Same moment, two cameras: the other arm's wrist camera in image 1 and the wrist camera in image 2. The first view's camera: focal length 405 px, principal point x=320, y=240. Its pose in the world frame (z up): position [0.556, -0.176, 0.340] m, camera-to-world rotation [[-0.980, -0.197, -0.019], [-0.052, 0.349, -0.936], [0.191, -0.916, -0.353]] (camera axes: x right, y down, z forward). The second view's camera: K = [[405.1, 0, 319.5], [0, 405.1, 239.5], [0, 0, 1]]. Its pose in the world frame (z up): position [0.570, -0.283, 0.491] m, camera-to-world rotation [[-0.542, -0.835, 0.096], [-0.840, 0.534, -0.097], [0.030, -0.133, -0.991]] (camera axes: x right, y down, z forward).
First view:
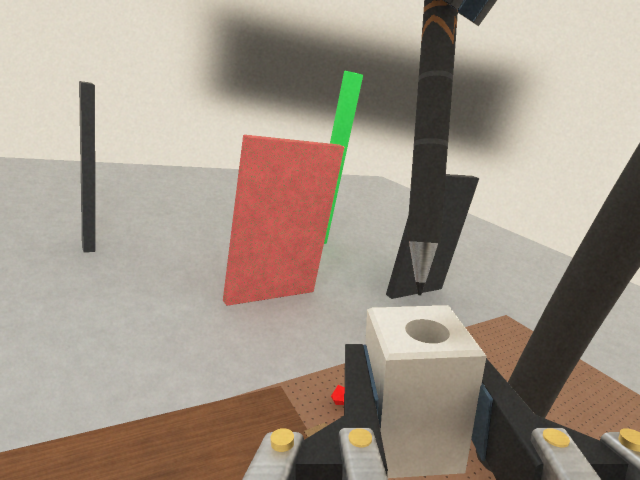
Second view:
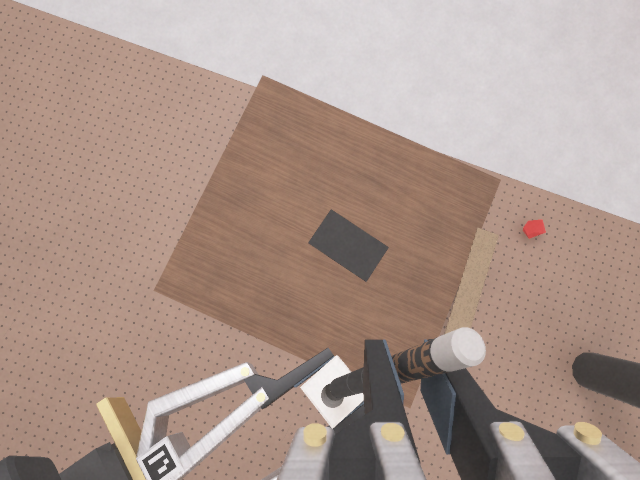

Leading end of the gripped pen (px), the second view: x=330, y=390
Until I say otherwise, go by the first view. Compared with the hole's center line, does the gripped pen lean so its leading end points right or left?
Right
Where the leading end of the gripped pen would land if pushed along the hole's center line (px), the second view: x=331, y=389
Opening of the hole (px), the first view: x=427, y=330
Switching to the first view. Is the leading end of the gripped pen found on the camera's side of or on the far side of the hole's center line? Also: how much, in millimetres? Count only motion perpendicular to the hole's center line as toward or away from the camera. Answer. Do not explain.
Far side, 0.5 mm
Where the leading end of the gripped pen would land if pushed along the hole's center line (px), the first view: x=416, y=327
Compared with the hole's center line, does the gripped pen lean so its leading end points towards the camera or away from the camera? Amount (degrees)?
Towards, 20°
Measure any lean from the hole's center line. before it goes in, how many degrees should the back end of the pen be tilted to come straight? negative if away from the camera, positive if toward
+20°
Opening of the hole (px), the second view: x=332, y=395
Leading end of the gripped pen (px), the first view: x=419, y=295
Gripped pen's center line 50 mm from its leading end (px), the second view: x=368, y=378
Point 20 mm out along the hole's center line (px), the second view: x=330, y=399
